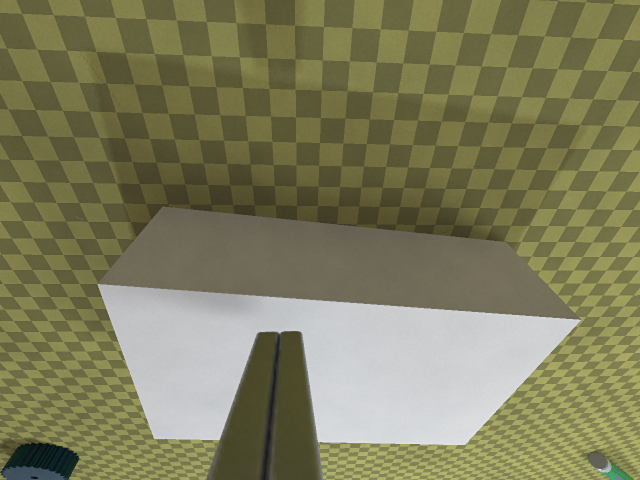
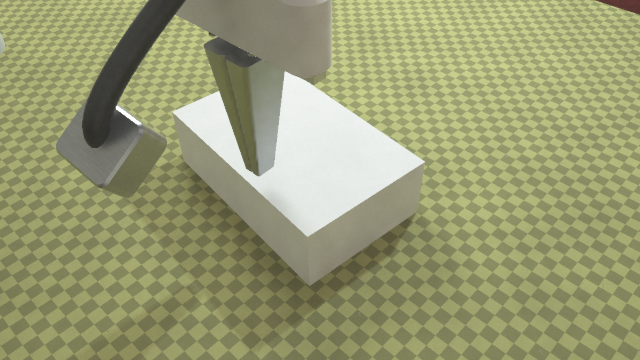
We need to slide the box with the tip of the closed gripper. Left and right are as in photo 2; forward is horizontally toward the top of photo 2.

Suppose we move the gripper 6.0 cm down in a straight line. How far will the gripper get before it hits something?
About 1.5 cm
